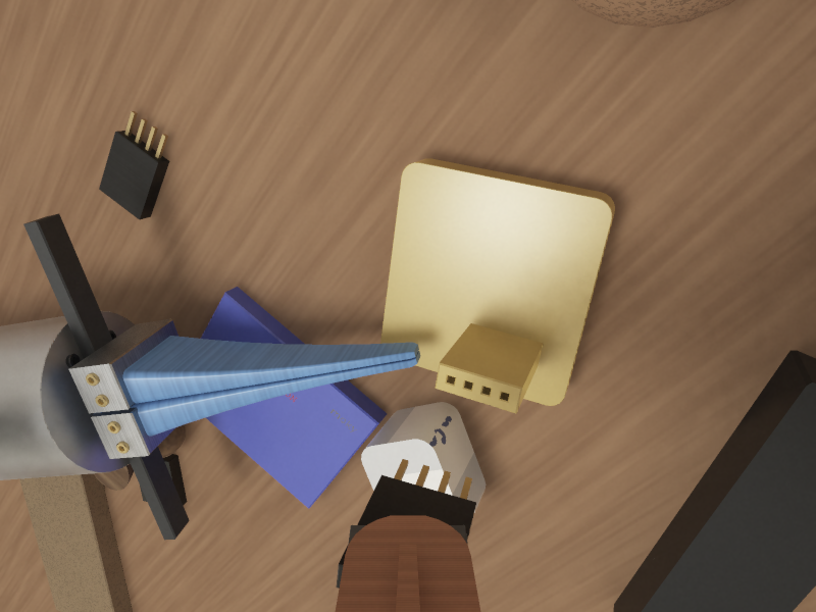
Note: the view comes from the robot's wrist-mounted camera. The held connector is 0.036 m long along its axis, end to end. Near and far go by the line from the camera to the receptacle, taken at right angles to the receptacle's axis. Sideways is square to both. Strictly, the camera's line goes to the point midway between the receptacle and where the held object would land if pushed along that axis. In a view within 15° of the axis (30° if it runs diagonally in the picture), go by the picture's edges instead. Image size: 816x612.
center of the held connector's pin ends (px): [436, 471]
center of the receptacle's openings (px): [477, 388]
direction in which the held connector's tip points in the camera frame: [0.27, -0.39, 0.88]
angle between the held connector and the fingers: 16°
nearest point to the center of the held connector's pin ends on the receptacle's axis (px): [441, 446]
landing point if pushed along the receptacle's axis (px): [472, 410]
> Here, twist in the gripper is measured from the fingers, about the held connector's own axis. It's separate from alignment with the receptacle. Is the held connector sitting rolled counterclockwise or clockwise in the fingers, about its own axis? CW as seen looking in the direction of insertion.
clockwise
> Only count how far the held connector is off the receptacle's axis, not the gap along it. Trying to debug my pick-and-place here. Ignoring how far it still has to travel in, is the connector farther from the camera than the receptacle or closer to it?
Farther
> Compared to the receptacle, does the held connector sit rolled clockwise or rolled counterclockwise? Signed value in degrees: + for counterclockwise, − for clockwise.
0
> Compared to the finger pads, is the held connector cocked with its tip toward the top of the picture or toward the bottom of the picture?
up
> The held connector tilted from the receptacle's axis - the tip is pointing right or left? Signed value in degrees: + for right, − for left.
-7
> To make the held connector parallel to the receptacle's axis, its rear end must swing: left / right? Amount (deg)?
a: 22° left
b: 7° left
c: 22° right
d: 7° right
b
